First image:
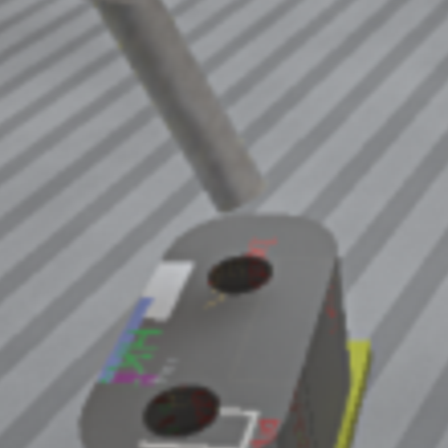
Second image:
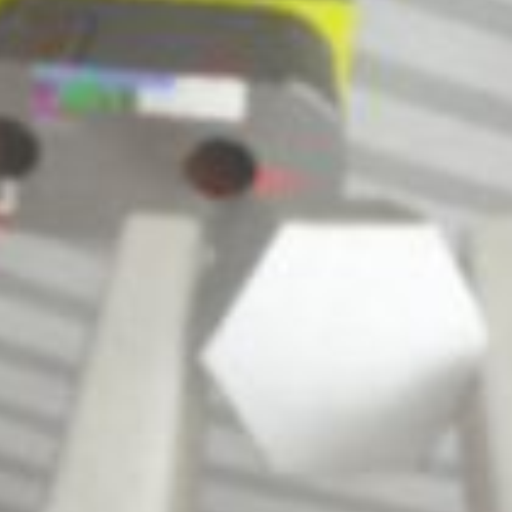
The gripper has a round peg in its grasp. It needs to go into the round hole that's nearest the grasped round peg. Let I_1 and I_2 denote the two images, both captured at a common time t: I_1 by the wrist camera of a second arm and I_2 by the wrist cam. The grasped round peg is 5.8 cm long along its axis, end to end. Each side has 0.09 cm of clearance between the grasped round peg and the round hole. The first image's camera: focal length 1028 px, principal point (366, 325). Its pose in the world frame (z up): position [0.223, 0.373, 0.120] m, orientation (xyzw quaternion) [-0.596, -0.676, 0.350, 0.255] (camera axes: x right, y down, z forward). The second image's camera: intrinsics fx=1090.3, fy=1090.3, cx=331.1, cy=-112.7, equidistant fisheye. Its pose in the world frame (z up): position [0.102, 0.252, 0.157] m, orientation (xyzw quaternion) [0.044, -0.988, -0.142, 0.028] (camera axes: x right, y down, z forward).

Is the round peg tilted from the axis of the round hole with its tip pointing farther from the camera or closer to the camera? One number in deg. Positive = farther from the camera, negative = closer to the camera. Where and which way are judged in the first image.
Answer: -18

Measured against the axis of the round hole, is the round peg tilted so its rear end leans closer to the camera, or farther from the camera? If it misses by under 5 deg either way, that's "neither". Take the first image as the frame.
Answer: farther

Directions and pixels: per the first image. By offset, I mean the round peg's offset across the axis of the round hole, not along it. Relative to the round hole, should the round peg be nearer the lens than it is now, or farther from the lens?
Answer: Nearer

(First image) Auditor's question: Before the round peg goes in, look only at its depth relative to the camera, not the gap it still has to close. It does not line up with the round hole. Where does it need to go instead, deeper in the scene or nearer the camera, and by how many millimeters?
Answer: Nearer the camera, 2.1 mm

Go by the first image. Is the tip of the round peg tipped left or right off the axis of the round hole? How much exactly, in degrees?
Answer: 20 deg right
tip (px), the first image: (242, 198)
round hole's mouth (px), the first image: (240, 274)
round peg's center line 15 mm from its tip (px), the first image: (188, 106)
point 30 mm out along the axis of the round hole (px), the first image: (206, 88)
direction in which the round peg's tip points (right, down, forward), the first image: [0.46, 0.81, 0.37]
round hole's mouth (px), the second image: (220, 169)
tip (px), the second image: (238, 227)
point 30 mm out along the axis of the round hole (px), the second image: (208, 308)
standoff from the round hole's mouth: 11.5 mm
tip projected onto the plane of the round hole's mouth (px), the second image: (240, 179)
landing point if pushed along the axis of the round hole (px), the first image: (254, 263)
